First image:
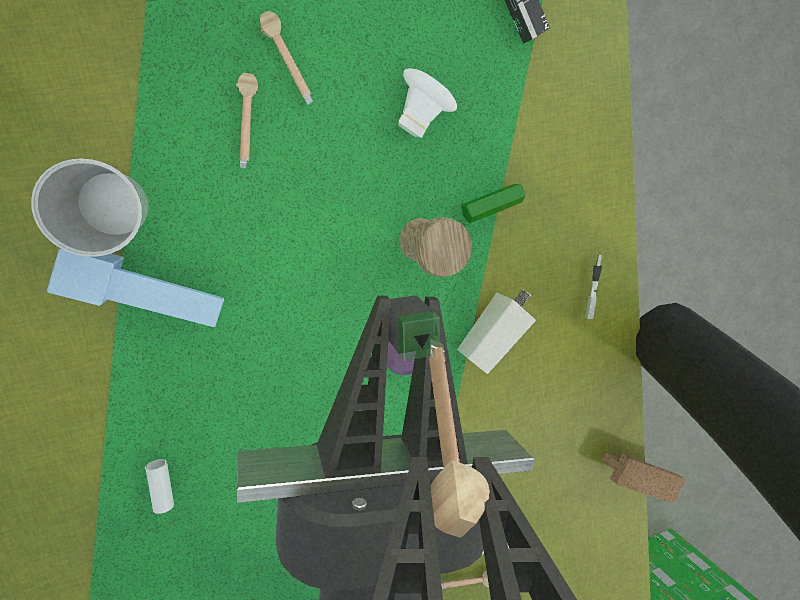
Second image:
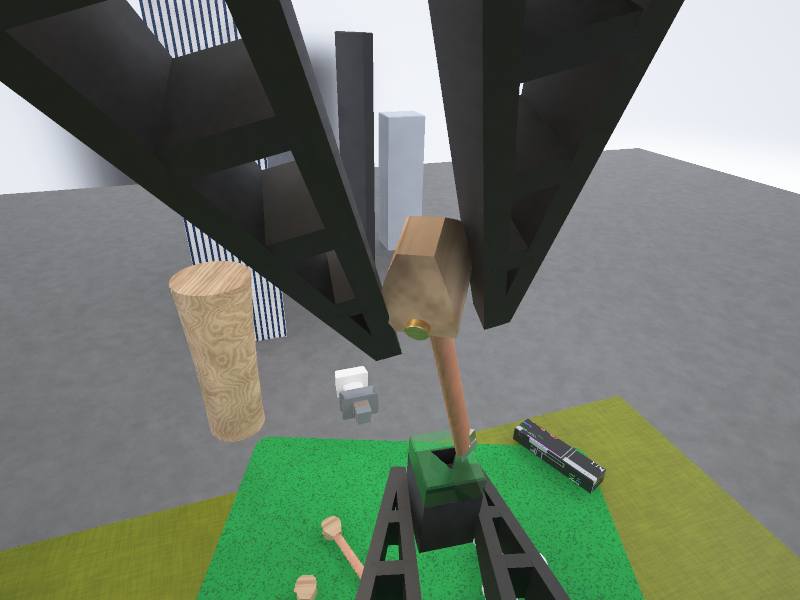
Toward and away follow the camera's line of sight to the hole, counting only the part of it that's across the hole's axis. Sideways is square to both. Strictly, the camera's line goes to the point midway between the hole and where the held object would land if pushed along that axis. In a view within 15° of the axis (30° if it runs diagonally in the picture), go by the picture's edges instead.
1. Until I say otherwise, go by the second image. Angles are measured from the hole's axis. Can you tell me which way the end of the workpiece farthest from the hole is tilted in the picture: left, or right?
Left
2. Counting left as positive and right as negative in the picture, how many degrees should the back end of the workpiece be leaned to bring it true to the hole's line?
-8°
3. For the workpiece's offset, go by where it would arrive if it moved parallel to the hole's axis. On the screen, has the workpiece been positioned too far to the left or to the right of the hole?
It has been positioned too far to the right.
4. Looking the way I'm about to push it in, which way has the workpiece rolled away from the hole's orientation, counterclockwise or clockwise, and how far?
Clockwise, 29°.
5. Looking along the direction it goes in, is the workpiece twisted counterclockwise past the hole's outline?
No.
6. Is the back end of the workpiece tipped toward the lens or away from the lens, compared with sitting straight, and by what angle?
Toward the lens, 19°
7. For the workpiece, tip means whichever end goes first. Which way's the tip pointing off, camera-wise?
Away from the camera.
